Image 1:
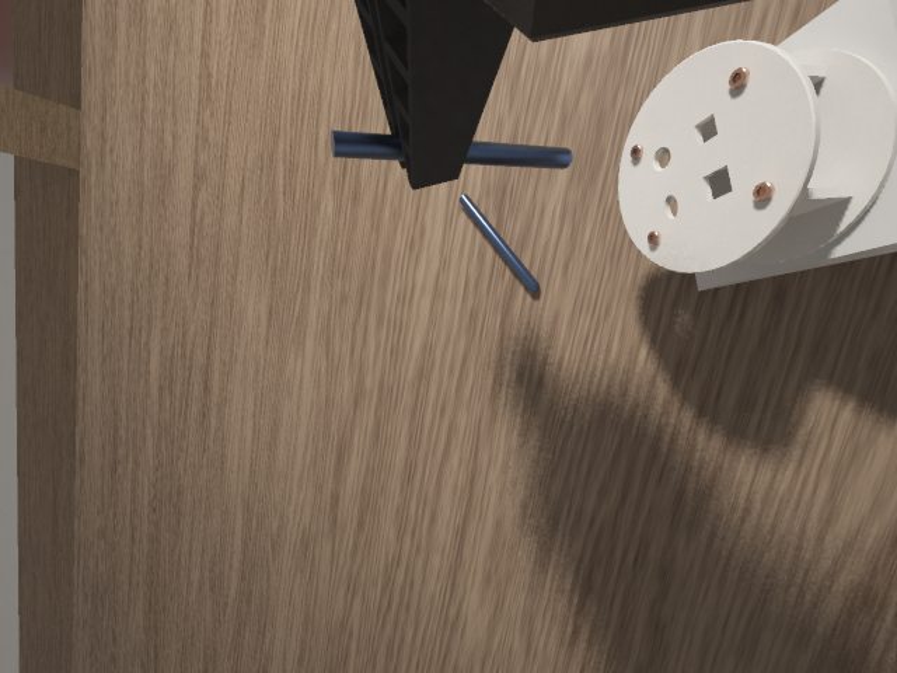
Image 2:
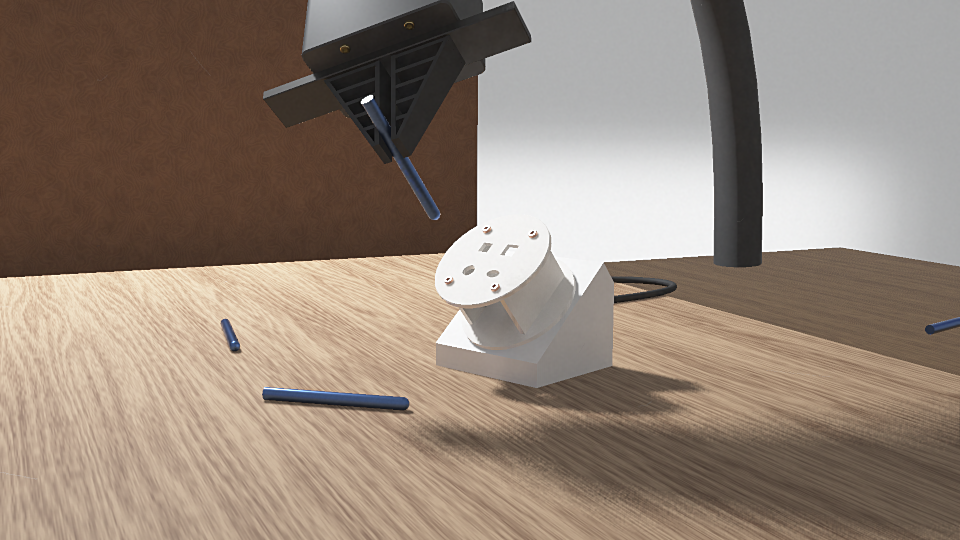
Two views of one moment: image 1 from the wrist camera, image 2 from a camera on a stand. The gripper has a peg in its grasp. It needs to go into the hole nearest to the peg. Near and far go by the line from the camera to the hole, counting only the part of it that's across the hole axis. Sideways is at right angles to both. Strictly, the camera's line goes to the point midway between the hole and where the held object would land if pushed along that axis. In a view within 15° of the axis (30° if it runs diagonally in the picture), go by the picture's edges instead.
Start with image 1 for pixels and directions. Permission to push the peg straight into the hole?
Not yet. Swing the peg's rear end 3 deg down in the image and 2 deg away from the camera, pivoting on its tip. Then guide it straight in.
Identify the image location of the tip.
[571, 159]
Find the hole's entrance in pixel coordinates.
[661, 158]
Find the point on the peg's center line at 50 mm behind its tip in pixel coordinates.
[409, 148]
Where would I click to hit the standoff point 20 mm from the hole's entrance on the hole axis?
[611, 159]
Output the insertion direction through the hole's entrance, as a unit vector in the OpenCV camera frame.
[0.94, -0.15, 0.31]
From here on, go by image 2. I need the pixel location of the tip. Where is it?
[436, 218]
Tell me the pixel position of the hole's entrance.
[468, 270]
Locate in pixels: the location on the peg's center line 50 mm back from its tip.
[387, 134]
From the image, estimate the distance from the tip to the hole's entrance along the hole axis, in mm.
35.0 mm
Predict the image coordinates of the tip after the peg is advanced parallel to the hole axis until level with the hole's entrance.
[468, 269]
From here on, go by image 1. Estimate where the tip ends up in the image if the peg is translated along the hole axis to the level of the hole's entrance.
[662, 157]
